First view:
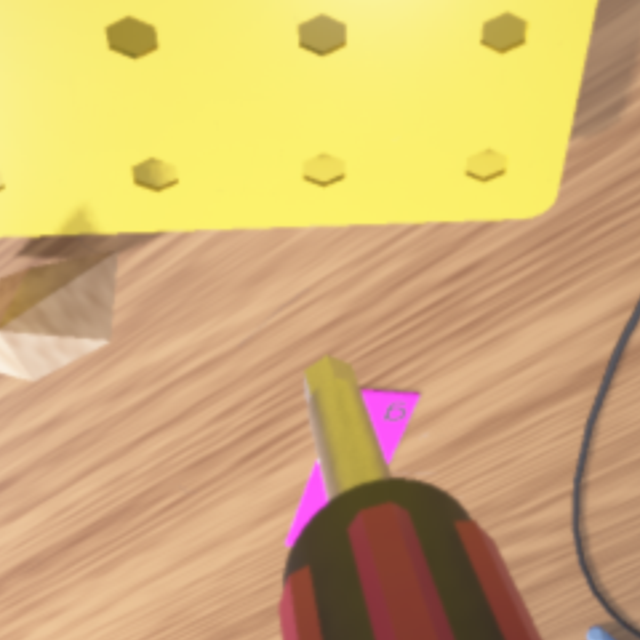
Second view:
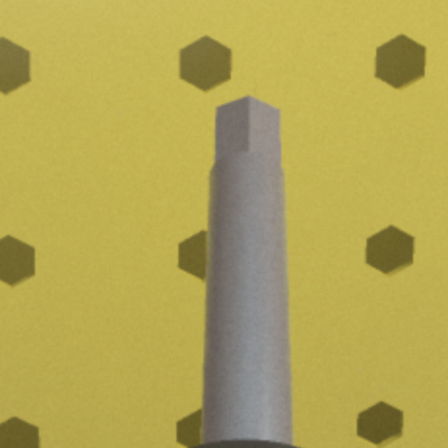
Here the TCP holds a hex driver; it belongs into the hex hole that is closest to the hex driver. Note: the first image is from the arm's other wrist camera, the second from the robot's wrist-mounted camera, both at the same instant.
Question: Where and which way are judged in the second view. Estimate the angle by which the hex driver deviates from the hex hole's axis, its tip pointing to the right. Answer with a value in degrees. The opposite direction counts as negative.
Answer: 6.7
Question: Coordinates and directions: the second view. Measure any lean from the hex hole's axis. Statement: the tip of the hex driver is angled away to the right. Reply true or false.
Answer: true
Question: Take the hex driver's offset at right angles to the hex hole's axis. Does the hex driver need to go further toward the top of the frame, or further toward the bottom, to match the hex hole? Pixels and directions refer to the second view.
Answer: Further toward the bottom
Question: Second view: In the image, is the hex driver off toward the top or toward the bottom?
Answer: Top
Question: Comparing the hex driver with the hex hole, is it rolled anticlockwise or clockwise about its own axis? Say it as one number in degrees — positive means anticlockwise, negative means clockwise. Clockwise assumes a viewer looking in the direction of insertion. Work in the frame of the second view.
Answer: 0.3
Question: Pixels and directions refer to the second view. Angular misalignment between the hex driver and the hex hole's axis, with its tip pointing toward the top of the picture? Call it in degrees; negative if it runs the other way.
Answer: 31.2
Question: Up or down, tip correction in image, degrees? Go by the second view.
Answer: Down 31.2°
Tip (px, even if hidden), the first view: [328, 379]
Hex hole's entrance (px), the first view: [323, 170]
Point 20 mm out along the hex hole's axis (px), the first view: [325, 246]
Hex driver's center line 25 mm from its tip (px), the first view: [350, 454]
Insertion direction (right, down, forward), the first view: [-0.10, -0.64, 0.76]
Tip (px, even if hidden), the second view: [246, 117]
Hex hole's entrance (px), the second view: [205, 64]
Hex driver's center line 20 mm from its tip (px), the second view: [246, 243]
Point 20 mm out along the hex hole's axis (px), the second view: [220, 92]
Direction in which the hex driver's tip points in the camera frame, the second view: [0.03, -0.71, 0.70]
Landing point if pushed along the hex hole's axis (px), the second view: [206, 46]
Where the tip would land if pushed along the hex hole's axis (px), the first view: [323, 181]
